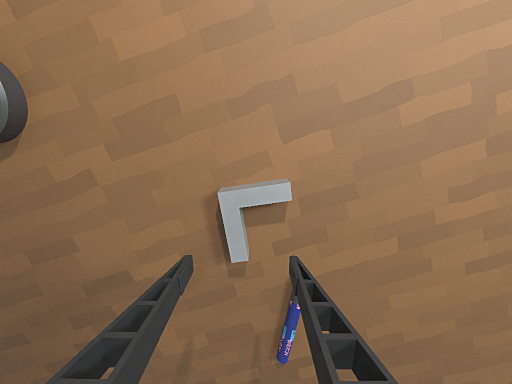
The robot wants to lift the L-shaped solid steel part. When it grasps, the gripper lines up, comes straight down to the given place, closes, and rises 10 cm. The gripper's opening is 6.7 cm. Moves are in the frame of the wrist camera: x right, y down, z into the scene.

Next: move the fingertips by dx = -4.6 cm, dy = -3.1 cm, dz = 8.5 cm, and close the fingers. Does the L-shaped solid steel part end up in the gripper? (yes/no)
no

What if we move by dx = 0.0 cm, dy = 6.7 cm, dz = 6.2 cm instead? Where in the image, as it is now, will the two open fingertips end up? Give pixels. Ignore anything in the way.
(212, 306) and (278, 307)

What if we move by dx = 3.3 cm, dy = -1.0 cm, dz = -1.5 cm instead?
(238, 256) and (346, 257)

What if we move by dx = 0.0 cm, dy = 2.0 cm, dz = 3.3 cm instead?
(205, 272) and (282, 273)
